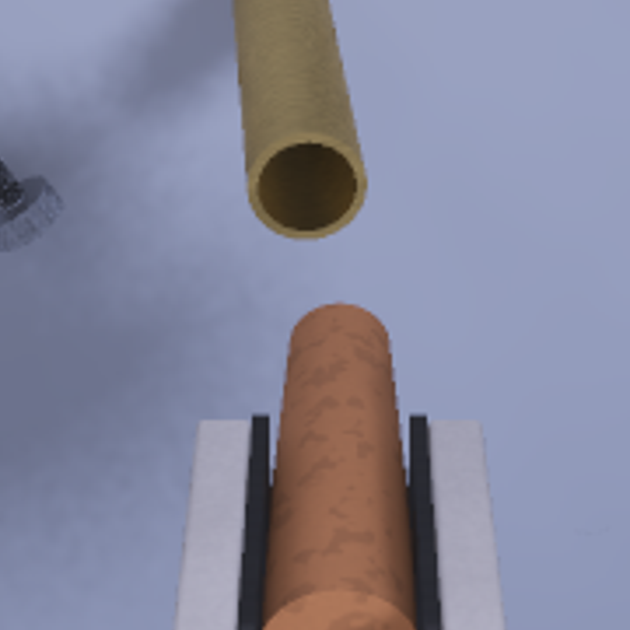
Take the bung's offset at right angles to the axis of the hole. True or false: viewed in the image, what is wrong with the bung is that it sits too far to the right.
True
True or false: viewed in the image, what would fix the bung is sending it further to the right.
False
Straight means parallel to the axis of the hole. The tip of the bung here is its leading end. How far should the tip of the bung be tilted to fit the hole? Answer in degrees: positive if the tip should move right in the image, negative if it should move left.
-4.9°
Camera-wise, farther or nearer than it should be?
Nearer
